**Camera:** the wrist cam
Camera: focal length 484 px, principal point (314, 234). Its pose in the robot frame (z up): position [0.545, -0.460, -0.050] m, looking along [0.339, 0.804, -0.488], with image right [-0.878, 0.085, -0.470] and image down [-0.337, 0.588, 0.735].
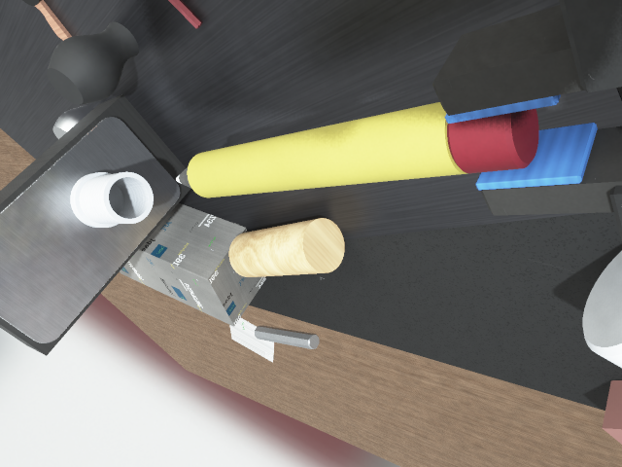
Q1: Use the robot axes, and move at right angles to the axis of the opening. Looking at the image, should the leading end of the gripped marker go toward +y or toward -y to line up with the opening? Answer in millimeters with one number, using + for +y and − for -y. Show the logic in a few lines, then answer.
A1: Move toward the bottom of the picture ≈ 6.0 mm, along [-0.38, 0.69, 0.62]
Move away from the viewer ≈ -1.0 mm, along [-0.30, 0.54, -0.79]
y: 6.0 × 0.69 + -1.0 × 0.54 = 3.6 mm
Final answer: 3.6

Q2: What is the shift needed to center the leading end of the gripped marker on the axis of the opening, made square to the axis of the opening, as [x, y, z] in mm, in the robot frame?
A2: [-2.0, 3.6, 4.5]

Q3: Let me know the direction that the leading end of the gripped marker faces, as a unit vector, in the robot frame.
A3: [0.87, 0.50, 0.00]

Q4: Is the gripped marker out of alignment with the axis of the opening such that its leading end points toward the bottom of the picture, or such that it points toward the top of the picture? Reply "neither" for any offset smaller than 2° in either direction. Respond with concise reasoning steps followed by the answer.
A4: Leading end at (177, 179)
50 mm back along its center line: (252, 168)
If it were straight, that would be at (254, 170)
The difference has a component of 2.2 px toward the top of the picture
At about 2.89 px/mm, that's 2.2 / 2.89 = 0.8 mm
Its back end leans asin(0.8 / 50) = 1° that way, so its leading end points toward the bottom of the picture
Final answer: neither

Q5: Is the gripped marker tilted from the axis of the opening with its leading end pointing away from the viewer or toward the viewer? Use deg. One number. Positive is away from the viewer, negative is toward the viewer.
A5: 1

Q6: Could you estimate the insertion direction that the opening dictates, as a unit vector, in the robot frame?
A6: [0.88, 0.48, 0.00]

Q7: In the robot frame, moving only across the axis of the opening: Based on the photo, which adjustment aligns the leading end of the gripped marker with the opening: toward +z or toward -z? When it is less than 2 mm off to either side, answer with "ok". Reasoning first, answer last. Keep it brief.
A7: Move toward the bottom of the picture ≈ 6.0 mm, along [-0.38, 0.69, 0.62]
Move away from the viewer ≈ -1.0 mm, along [-0.30, 0.54, -0.79]
z: 6.0 × 0.62 + -1.0 × -0.79 = 4.5 mm
Final answer: +z
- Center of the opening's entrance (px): (129, 197)
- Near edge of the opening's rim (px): (109, 200)
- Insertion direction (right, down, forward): [-0.73, -0.01, 0.68]
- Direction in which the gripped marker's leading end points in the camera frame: [-0.72, 0.00, 0.70]
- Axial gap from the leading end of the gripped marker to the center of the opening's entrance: 43.4 mm
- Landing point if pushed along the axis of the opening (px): (129, 185)
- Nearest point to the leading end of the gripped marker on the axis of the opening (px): (177, 193)
